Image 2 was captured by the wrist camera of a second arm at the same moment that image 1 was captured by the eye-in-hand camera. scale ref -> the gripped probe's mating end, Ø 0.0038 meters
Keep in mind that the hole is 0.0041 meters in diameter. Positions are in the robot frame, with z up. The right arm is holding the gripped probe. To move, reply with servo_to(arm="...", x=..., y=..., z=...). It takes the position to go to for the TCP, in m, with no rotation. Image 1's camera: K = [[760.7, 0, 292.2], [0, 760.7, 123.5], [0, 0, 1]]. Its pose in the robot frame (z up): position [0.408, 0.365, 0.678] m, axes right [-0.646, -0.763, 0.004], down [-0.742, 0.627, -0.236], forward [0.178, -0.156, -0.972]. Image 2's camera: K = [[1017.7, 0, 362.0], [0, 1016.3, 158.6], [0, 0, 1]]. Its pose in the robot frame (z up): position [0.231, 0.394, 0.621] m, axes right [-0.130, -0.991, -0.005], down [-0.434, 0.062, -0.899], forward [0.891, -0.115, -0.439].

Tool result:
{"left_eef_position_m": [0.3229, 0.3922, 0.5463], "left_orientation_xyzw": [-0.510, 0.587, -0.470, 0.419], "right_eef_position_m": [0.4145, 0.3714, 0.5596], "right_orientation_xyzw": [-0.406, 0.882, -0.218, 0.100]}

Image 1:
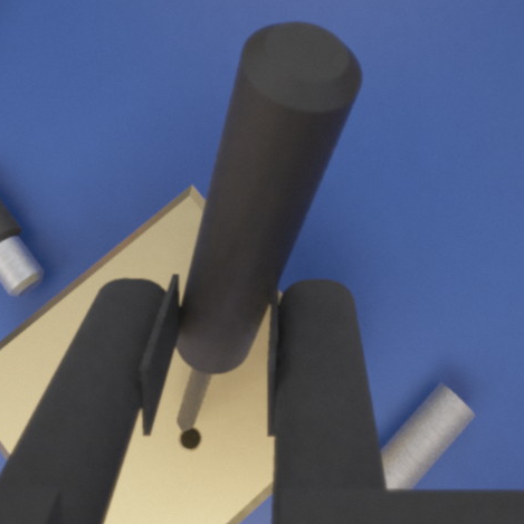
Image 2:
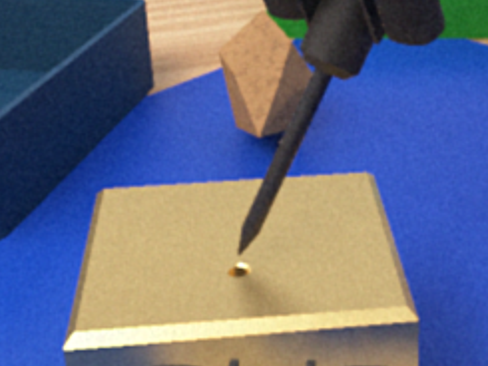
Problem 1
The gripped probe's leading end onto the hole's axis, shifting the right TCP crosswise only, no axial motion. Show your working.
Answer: Now at [0.4145, 0.3714, 0.5596]
Move by [-0.0023, 0.0002, 0.0000]
x: 0.4145 - 0.0023 = 0.4122
y: 0.3714 + 0.0002 = 0.3716
z: 0.5596 + 0.0000 = 0.5596
Final answer: servo_to(arm="right", x=0.4122, y=0.3716, z=0.5596)

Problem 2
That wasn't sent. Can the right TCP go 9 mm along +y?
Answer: servo_to(arm="right", x=0.4145, y=0.3804, z=0.5596)
